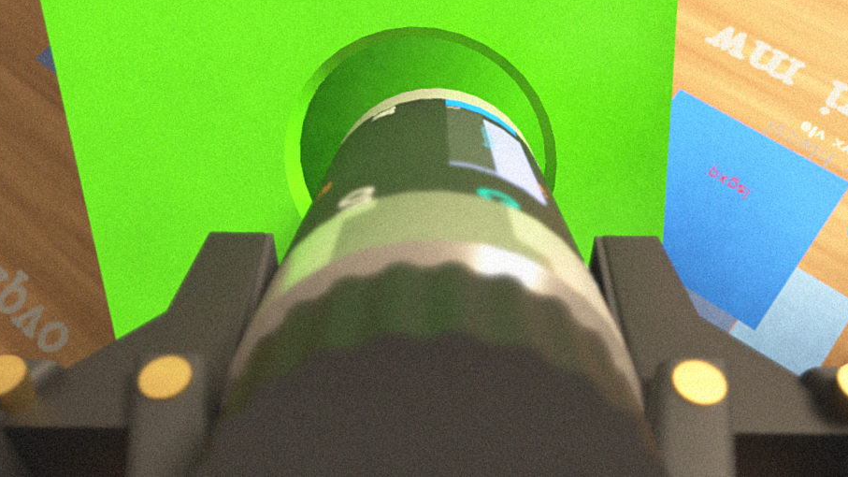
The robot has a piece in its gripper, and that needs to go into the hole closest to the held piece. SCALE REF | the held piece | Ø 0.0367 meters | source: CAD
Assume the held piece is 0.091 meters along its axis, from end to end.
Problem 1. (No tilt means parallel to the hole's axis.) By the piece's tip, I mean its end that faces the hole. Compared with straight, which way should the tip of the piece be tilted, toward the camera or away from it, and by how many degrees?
Toward the camera, 5°

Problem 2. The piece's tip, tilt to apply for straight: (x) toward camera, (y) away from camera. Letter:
x

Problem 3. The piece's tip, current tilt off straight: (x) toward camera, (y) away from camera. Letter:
y

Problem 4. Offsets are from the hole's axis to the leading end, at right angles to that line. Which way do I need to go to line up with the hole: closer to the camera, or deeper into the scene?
Closer to the camera.

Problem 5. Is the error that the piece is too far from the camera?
Yes

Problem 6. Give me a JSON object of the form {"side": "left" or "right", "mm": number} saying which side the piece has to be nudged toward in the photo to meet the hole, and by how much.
{"side": "left", "mm": 4.0}

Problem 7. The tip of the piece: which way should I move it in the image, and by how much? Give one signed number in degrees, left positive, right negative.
-4°

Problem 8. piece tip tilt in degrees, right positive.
-4

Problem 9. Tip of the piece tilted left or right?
Left
